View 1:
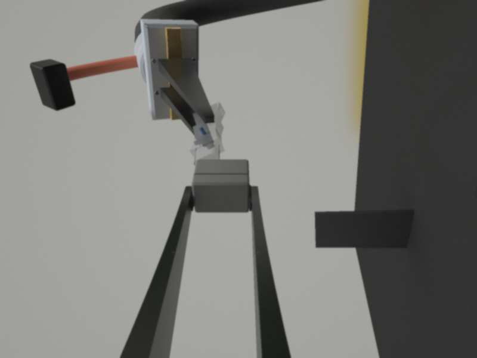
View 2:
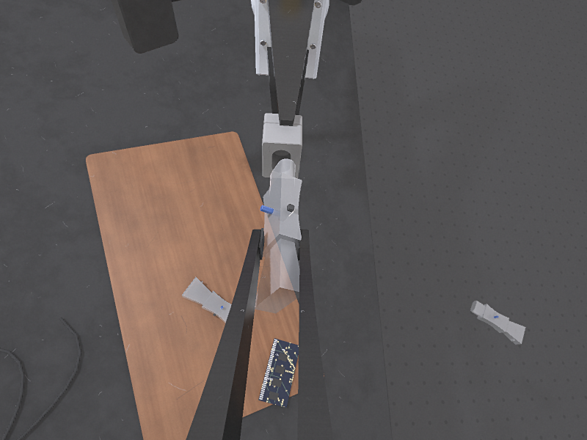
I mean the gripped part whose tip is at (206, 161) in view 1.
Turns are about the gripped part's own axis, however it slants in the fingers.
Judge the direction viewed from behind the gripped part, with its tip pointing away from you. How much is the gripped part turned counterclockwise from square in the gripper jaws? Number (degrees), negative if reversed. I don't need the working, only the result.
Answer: -30
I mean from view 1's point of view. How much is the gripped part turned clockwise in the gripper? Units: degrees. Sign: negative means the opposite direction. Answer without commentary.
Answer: -30
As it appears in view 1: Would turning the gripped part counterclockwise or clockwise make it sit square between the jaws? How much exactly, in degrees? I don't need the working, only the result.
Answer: clockwise, 30°
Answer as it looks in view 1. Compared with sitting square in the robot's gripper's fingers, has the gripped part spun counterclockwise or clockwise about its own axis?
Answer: counterclockwise
